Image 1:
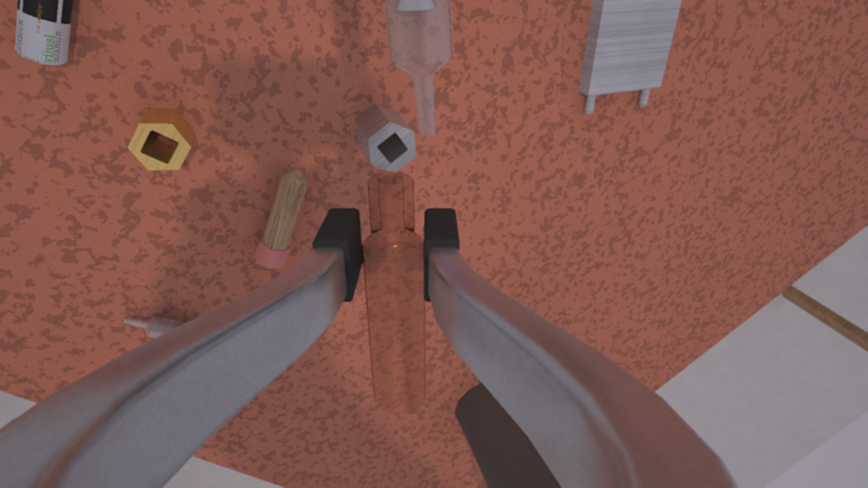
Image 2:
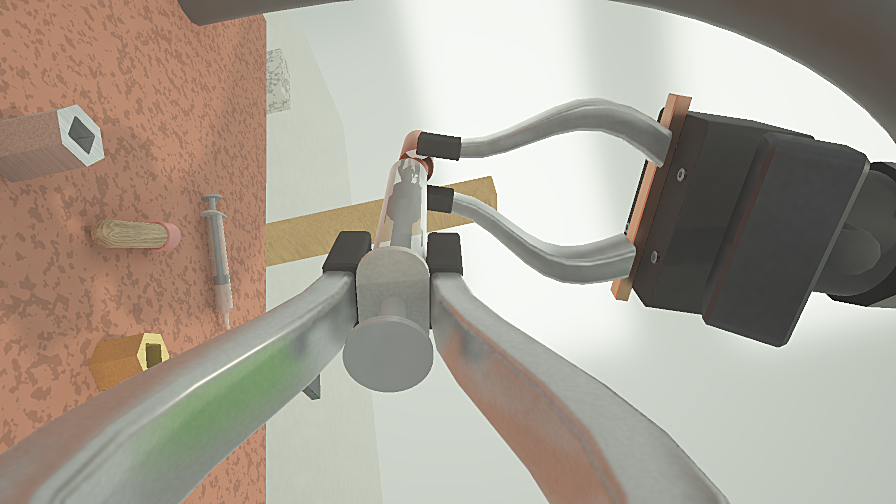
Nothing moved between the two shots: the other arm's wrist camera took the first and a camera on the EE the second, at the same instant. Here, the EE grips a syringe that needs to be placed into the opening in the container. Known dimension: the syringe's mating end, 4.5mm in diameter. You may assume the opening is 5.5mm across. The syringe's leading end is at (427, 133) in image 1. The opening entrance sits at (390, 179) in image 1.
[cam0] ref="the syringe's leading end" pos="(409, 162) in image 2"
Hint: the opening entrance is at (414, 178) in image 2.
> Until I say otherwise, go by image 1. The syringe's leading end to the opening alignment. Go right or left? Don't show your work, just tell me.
left

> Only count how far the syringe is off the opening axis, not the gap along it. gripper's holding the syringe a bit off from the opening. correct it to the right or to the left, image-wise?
to the left

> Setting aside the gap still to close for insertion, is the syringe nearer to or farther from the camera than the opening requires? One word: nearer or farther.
farther
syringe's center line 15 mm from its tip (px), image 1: (421, 60)
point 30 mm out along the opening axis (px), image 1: (384, 34)
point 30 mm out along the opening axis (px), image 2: (411, 201)
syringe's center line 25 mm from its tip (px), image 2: (407, 186)
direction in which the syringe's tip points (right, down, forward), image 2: [-0.03, -0.44, 0.90]
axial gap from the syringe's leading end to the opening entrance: 9.9 mm
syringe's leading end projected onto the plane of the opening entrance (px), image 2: (410, 156)
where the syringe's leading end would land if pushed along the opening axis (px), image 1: (427, 175)

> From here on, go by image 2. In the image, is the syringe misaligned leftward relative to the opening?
Yes
